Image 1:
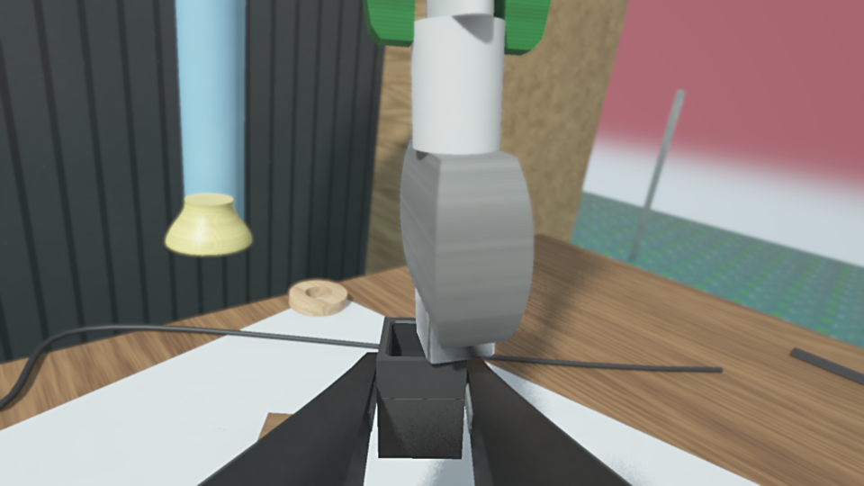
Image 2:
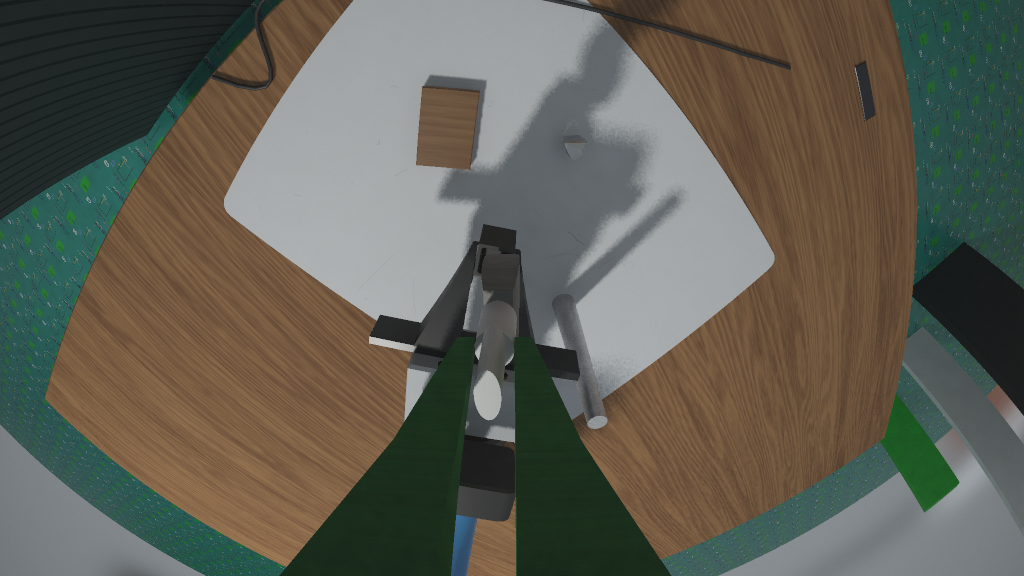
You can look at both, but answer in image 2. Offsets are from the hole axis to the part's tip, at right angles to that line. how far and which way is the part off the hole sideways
6 mm right

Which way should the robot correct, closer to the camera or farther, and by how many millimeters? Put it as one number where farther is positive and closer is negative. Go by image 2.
-4 mm

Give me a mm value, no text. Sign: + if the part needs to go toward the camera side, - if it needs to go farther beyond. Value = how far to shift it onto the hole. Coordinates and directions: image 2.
4

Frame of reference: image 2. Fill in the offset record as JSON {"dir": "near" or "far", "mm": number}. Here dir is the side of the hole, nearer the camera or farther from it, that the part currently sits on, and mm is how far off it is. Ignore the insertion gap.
{"dir": "far", "mm": 4}

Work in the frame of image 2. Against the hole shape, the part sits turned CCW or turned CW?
CCW

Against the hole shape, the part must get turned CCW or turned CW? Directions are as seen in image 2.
CW

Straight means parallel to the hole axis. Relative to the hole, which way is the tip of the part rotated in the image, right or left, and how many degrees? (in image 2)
Right, 2 degrees

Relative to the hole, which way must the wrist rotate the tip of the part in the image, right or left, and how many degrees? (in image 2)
Left, 2 degrees
